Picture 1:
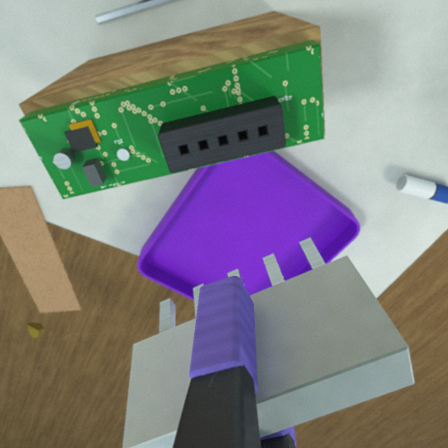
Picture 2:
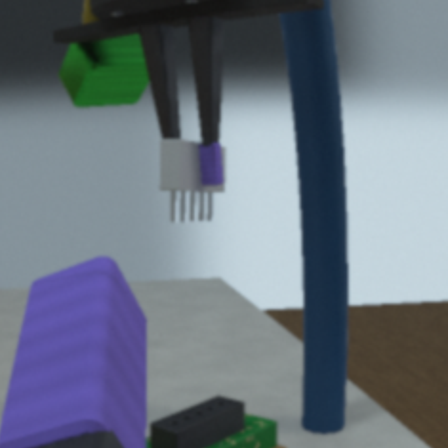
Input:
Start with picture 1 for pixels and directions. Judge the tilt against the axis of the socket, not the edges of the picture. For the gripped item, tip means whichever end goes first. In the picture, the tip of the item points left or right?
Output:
left
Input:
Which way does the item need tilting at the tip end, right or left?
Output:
Right
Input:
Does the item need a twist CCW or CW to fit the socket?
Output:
It needs an 11° twist CW.
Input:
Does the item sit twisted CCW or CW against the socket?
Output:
It sits twisted 11° CCW.
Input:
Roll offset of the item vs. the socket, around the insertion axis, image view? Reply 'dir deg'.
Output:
ccw 11
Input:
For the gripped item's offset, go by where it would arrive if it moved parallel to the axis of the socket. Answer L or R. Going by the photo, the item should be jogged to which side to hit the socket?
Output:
R
